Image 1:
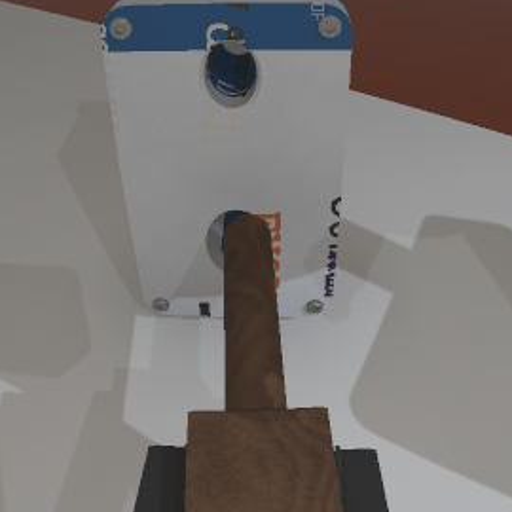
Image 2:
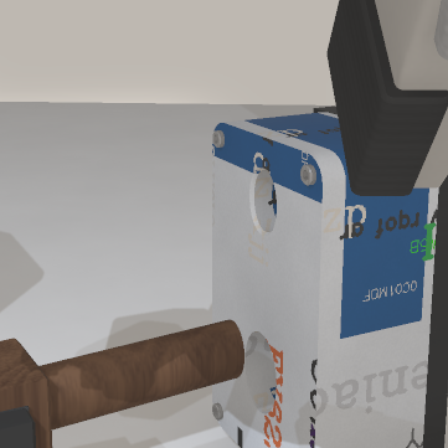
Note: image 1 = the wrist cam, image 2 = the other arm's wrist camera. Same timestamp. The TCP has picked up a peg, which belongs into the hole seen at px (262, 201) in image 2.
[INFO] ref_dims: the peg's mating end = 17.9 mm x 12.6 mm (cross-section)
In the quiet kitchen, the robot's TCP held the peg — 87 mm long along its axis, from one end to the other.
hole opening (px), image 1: [230, 77]
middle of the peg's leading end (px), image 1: [247, 240]
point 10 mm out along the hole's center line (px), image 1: [227, 96]
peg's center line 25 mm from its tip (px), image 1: [250, 309]
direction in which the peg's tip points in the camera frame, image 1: [-0.06, -0.52, 0.85]
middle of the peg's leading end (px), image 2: [232, 348]
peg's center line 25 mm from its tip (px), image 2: [156, 368]
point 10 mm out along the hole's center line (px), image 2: [232, 205]
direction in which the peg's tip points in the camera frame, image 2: [0.89, -0.12, 0.44]
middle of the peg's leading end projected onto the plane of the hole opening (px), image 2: [267, 341]
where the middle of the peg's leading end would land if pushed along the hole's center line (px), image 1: [249, 213]

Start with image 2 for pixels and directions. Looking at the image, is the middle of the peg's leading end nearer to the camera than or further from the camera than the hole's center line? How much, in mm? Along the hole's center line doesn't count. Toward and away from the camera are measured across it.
13.9 mm further

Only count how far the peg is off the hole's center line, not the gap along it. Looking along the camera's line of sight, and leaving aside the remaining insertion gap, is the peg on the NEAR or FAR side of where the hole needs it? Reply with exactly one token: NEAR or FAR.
FAR

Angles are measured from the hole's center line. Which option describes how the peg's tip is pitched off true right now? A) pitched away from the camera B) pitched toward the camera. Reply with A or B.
A

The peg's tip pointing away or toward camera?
away

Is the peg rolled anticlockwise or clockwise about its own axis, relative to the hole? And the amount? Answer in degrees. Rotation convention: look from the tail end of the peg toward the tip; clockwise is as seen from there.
1.2° clockwise

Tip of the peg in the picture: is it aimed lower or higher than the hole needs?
higher

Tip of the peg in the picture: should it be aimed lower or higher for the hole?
lower
